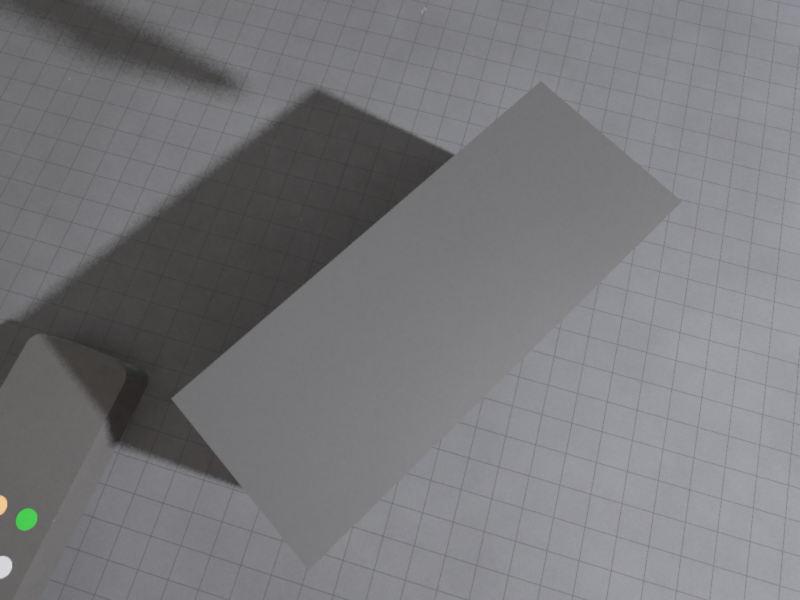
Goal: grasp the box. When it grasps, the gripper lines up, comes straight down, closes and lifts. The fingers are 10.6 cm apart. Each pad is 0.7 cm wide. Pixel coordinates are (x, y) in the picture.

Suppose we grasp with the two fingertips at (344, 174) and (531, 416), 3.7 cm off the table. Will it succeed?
Yes.
